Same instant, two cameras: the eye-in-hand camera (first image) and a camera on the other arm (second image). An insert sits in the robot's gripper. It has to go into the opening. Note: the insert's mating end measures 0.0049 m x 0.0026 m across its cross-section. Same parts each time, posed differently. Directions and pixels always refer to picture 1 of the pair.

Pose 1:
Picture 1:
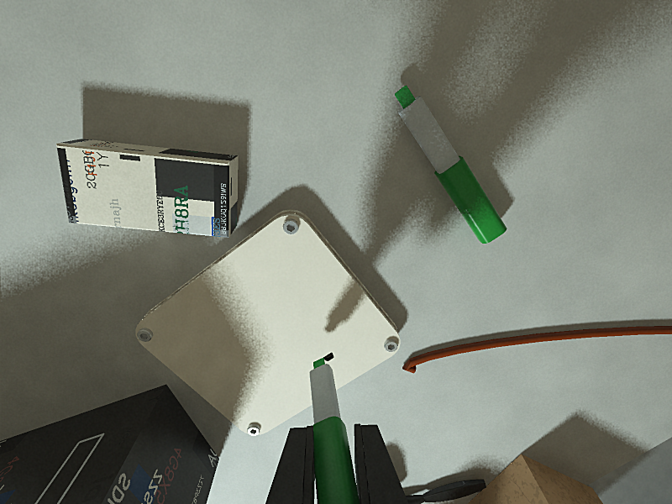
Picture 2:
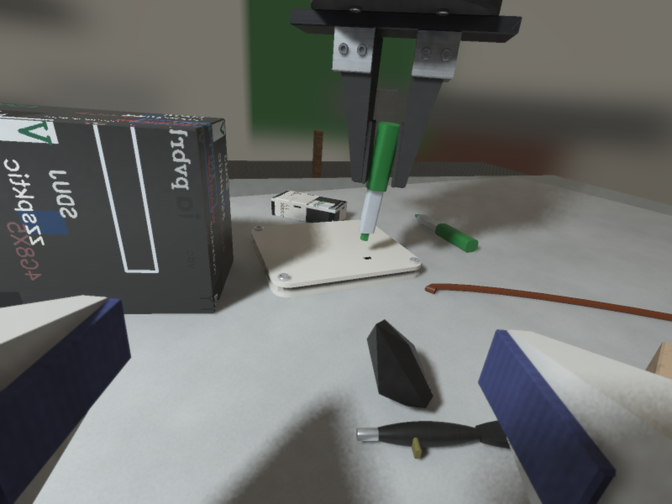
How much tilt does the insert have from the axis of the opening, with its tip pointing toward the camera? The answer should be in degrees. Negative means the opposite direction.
4
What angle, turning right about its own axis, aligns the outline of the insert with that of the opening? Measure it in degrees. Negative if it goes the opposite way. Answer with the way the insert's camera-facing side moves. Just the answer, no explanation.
-11
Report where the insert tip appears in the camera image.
x=319, y=361
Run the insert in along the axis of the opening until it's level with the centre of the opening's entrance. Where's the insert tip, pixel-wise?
x=319, y=348
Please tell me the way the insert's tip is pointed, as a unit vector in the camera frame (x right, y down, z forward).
[-0.13, -0.44, 0.89]

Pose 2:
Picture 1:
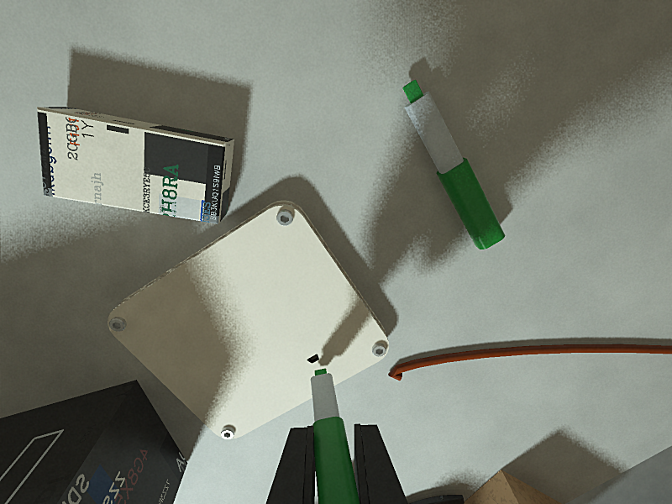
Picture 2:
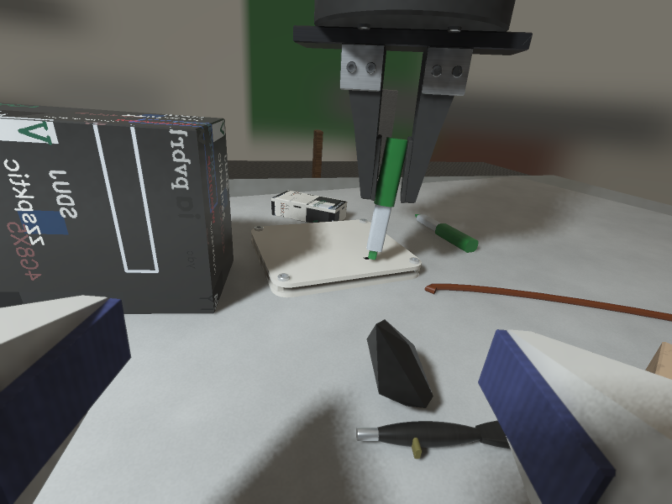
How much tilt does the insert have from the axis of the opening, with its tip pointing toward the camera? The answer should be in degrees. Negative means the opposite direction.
-4
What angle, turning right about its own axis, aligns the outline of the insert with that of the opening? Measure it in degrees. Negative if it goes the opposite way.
-24
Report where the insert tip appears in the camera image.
x=320, y=371
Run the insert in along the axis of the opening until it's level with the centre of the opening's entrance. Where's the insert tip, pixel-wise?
x=320, y=368
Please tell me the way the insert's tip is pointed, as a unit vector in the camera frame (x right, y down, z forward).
[-0.12, -0.30, 0.95]

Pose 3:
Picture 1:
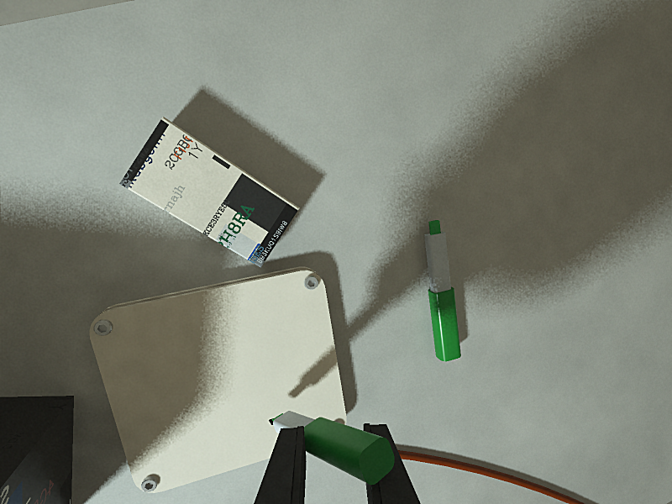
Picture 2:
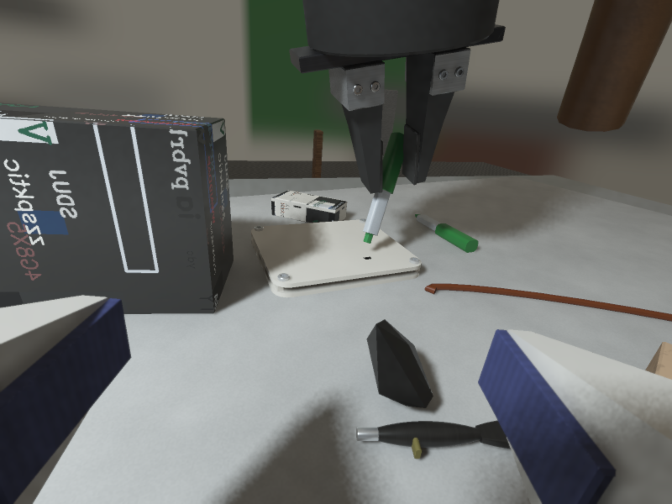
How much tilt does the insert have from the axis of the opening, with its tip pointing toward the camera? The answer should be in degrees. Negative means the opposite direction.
-18
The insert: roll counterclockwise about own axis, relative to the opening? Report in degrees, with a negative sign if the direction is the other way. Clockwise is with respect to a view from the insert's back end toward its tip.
6
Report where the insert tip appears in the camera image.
x=278, y=419
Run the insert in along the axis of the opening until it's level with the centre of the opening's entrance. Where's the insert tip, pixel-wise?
x=276, y=408
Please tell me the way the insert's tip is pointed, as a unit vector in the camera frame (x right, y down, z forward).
[-0.52, 0.20, 0.83]

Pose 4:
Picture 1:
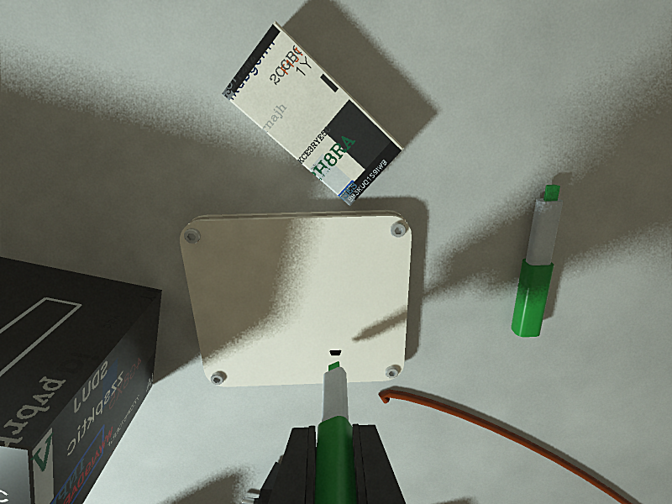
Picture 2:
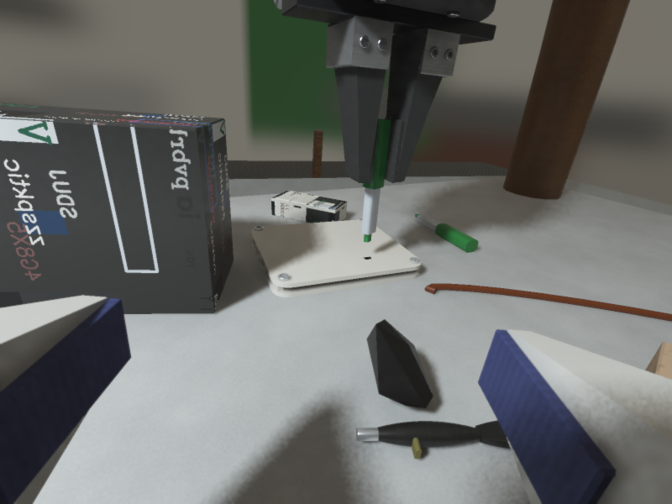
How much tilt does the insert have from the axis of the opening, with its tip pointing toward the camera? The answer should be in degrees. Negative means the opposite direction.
0
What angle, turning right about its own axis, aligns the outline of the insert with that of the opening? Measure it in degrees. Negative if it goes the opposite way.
27
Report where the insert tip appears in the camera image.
x=334, y=365
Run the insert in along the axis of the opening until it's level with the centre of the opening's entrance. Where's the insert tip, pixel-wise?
x=334, y=349
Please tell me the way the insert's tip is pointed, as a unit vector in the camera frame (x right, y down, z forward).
[-0.01, -0.38, 0.92]

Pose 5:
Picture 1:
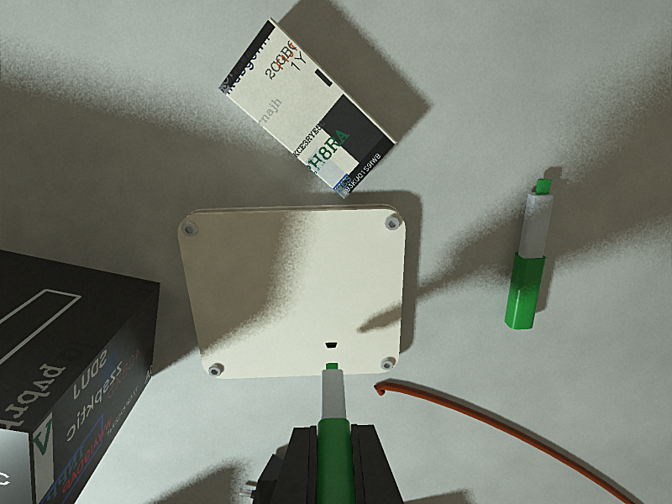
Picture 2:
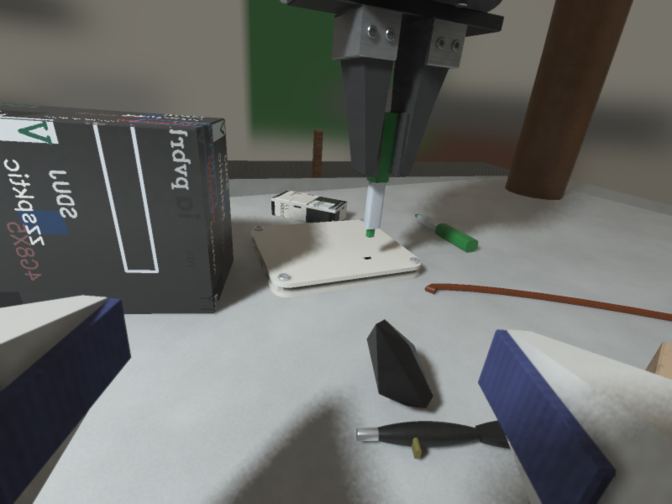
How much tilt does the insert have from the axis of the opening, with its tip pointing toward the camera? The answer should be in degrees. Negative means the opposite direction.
0
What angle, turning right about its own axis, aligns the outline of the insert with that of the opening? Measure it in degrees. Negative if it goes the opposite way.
0
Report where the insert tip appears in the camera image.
x=331, y=365
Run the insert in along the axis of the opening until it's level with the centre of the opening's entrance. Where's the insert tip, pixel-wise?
x=331, y=345
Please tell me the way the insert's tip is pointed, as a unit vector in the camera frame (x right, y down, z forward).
[-0.03, -0.38, 0.92]
